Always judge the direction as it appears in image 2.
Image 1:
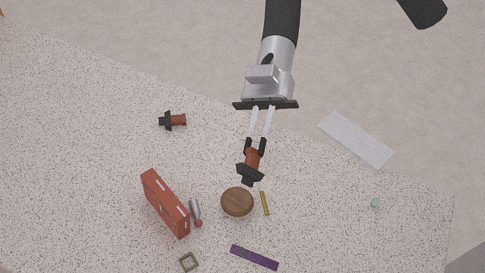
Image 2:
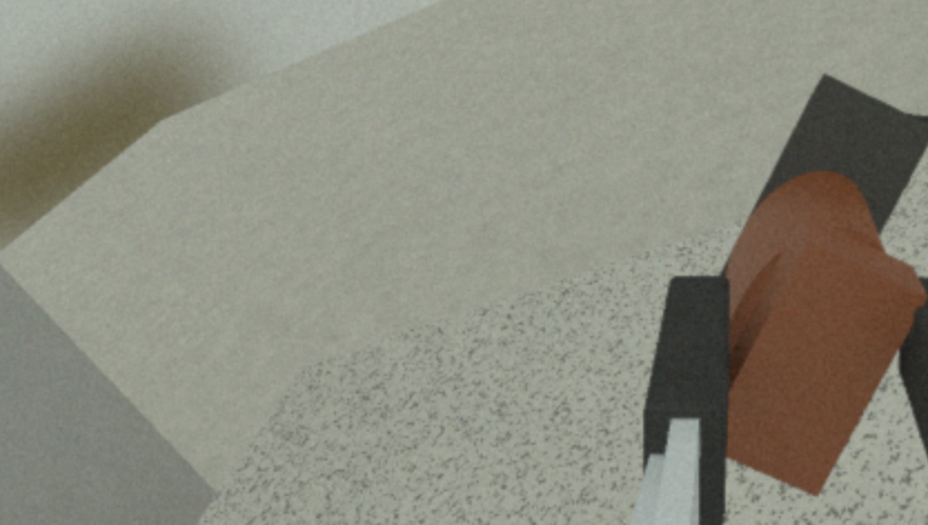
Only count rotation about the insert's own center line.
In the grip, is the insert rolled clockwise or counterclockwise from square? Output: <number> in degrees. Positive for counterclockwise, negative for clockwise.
-26

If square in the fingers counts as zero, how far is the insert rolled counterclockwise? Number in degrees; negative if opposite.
-26
